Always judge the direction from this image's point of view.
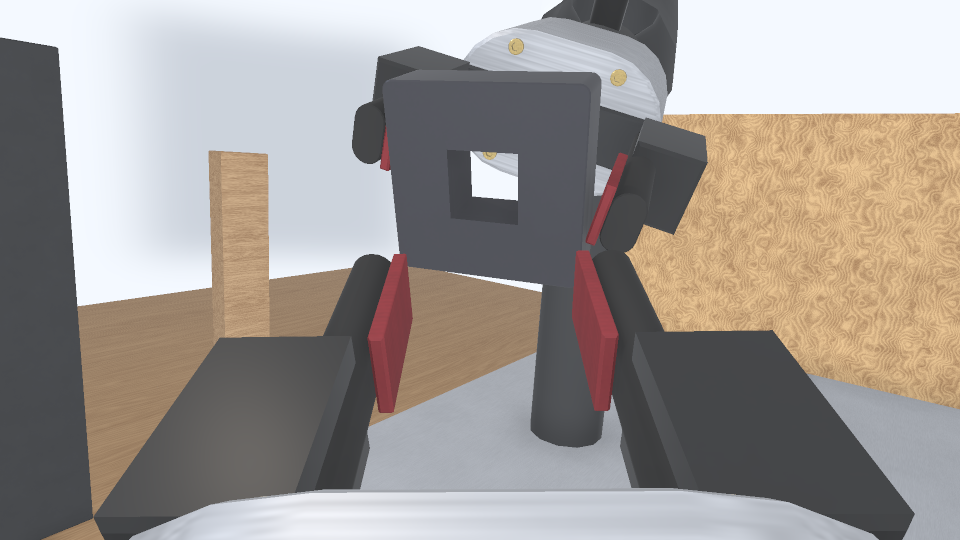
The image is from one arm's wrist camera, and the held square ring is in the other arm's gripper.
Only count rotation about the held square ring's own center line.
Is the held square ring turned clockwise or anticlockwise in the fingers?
anticlockwise

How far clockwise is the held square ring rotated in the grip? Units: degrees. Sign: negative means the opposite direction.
-15
